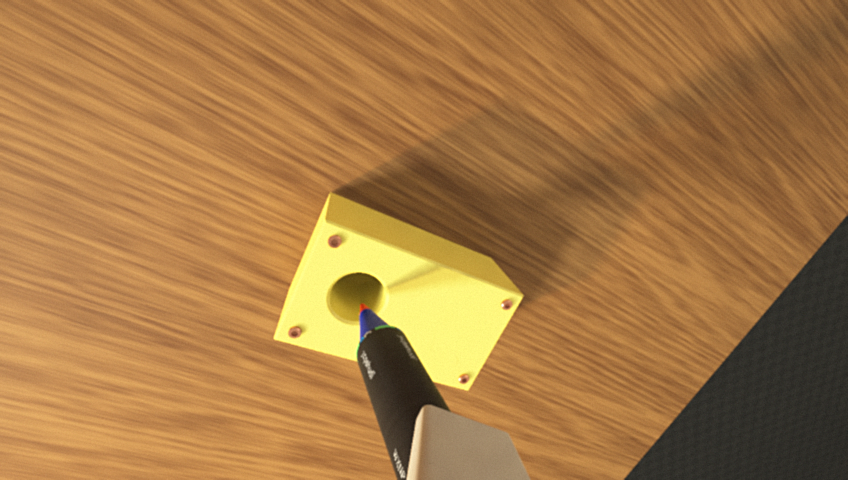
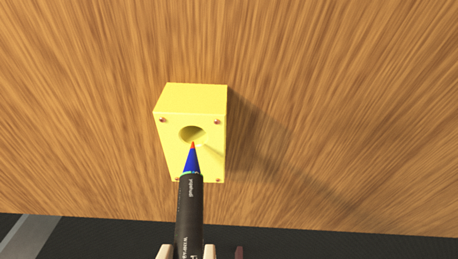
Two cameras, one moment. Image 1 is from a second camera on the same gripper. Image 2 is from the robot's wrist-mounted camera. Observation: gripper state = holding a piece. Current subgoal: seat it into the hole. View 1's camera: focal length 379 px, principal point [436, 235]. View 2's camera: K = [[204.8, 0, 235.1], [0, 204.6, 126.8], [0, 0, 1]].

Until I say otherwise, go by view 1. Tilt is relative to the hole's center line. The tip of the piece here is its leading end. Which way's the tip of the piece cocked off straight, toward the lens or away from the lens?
Away
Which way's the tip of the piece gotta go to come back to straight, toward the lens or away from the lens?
Toward
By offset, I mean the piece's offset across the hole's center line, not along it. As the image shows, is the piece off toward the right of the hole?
Yes
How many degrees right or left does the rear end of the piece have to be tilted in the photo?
10° left.
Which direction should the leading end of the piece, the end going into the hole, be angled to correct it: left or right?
right
